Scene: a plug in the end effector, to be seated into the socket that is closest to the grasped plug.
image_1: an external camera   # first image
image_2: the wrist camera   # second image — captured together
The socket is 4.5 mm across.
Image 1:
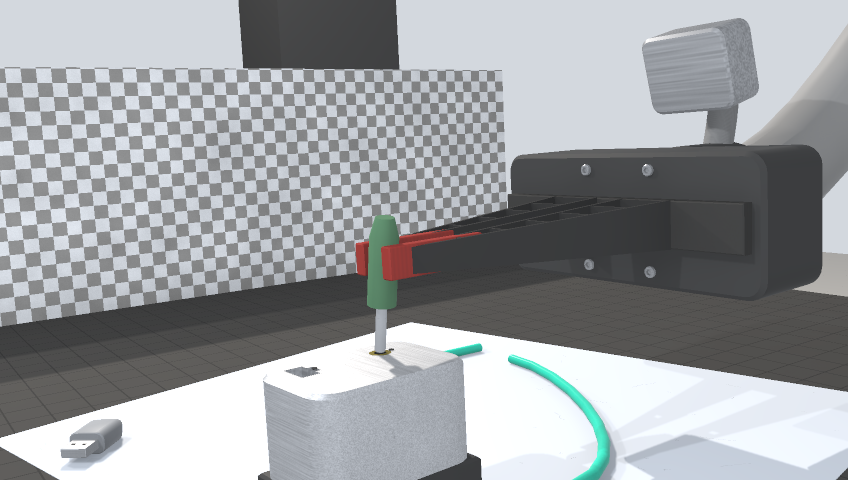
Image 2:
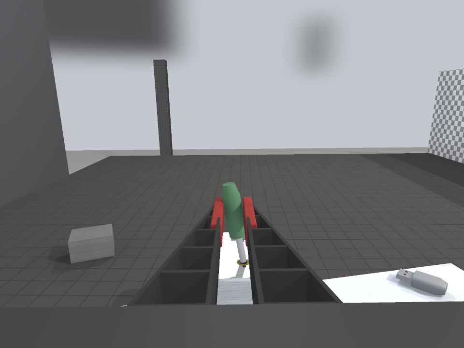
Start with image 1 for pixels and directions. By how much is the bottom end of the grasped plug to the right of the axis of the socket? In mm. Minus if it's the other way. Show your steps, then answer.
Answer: Tip at (380, 351), socket at (380, 352)
Gap along the axis ≈ 0.4 mm
Pushed straight in, it lands at (380, 352)
Its miss has a component of 0.1 px to the right
Scale that way ≈ 2.78 px/mm
Offset = 0.1 / 2.78 = 0.0 mm
Answer: 0.0
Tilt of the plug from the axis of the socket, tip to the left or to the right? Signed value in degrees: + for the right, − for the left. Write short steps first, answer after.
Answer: Tip at (380, 351)
30 mm back along its center line: (382, 272)
If it were straight, that would be at (375, 269)
The difference has a component of 7.2 px to the right
At about 2.83 px/mm, that's 7.2 / 2.83 = 2.5 mm
Its back end leans asin(2.5 / 30) = 5° that way, so its tip points to the left
Answer: -5
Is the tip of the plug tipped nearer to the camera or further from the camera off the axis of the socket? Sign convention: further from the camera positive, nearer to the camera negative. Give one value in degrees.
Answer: 8
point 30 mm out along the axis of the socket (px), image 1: (375, 270)
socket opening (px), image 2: (243, 262)
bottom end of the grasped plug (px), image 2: (243, 261)
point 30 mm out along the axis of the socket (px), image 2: (243, 216)
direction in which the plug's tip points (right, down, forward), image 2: [0.18, 0.95, 0.24]
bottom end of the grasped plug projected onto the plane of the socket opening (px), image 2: (243, 262)
